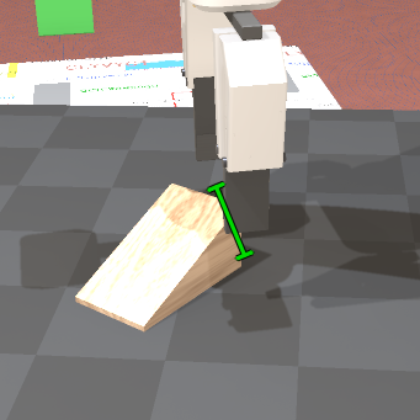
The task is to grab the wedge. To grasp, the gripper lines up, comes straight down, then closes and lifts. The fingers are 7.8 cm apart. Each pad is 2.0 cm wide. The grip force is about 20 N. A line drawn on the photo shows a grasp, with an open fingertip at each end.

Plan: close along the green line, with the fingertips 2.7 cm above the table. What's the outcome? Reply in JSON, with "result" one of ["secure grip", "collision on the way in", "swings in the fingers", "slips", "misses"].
{"result": "slips"}
